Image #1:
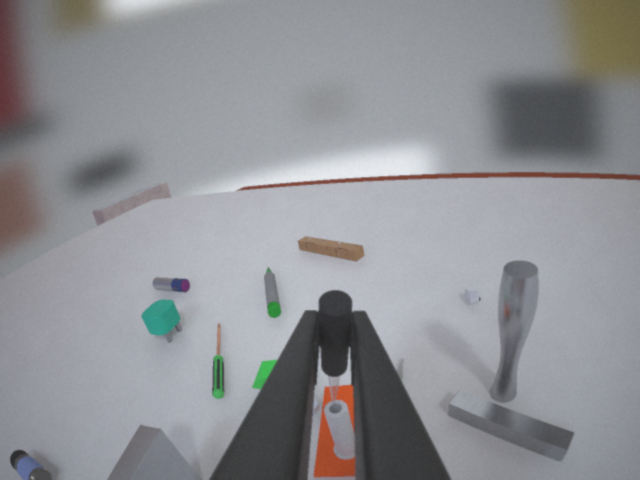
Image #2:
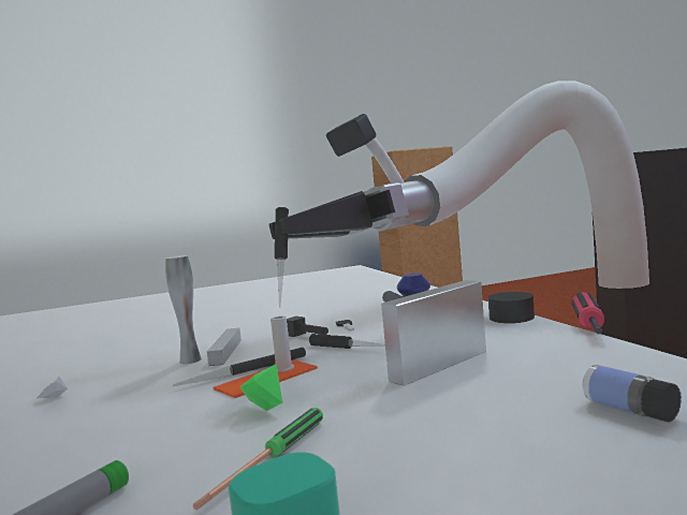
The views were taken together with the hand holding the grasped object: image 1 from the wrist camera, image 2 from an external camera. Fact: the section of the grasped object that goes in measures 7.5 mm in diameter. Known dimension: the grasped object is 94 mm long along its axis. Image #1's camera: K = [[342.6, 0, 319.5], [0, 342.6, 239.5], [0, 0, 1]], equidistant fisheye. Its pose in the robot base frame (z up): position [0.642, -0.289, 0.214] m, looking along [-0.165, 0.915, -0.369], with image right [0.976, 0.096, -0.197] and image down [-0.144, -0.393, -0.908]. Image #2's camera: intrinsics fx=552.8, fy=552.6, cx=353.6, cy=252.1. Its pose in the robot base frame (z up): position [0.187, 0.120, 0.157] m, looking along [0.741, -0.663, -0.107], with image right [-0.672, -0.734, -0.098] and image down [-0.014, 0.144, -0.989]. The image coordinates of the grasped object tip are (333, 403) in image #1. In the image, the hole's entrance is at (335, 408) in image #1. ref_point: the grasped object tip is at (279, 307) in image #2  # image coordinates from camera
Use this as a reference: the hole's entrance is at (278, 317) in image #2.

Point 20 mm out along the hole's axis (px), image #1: (329, 386)
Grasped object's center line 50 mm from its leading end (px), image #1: (334, 361)
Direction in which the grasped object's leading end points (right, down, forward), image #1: [0.02, 0.77, 0.64]
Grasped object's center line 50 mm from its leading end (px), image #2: (280, 253)
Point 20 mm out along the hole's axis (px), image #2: (275, 296)
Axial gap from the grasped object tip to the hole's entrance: 9.1 mm
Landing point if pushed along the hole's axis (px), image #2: (280, 316)
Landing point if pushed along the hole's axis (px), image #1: (336, 412)
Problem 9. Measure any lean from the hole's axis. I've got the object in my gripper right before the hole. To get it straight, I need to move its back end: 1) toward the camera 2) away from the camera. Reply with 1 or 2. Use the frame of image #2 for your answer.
1
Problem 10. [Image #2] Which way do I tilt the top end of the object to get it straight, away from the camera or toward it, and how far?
Toward the camera, 19 degrees
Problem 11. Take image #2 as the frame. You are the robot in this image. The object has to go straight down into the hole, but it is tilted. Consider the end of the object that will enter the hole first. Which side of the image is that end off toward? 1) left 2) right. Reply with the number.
1
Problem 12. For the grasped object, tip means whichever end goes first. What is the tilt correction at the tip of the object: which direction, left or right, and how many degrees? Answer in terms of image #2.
Right, 8°
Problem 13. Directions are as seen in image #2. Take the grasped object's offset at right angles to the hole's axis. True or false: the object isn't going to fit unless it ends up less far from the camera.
True
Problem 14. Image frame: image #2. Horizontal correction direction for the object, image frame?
left
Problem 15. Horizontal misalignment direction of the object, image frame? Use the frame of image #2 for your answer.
right
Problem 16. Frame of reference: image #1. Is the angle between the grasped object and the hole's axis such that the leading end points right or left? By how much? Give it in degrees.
Left, 6°
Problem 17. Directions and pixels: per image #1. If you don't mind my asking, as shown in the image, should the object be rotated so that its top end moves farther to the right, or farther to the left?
Its top end should move 6° farther to the left.
